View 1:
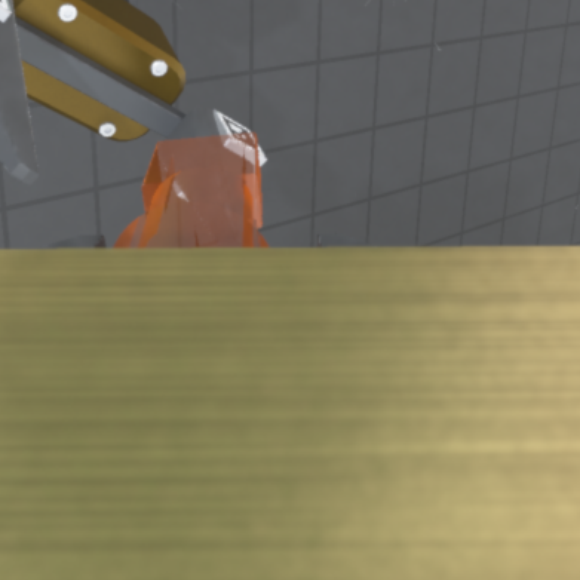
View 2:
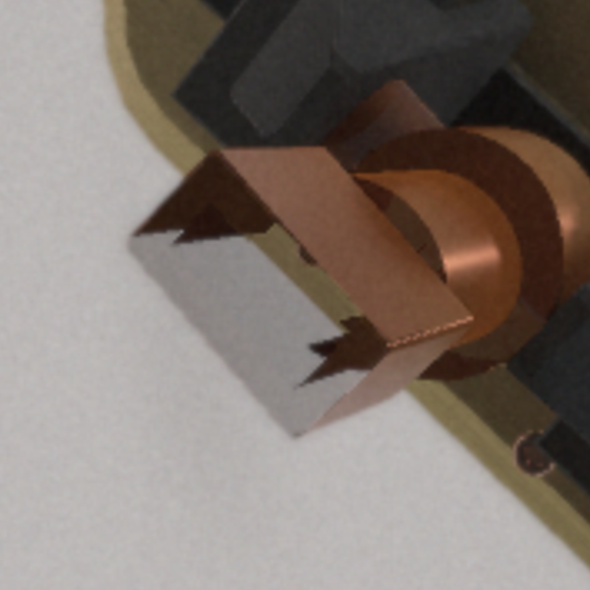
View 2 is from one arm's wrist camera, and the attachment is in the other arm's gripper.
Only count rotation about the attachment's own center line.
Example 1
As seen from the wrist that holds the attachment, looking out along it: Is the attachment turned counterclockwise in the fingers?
Yes
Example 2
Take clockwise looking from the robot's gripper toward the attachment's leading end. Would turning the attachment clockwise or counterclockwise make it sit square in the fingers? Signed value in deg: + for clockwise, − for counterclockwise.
5
